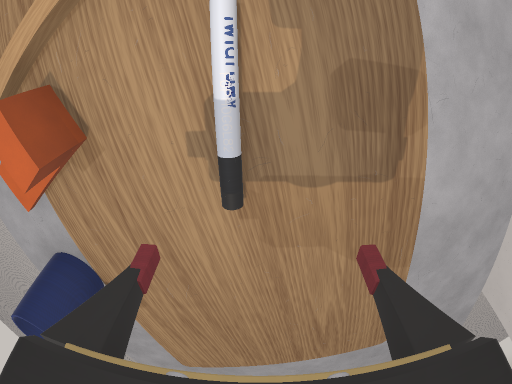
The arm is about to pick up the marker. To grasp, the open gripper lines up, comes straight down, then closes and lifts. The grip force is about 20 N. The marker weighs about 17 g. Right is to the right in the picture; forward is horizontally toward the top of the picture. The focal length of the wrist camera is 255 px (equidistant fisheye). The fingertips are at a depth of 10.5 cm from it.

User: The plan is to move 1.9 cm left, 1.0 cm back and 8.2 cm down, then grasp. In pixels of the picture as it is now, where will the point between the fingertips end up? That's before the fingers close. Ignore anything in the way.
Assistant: (231, 185)

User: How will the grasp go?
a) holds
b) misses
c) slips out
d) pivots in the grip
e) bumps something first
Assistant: a
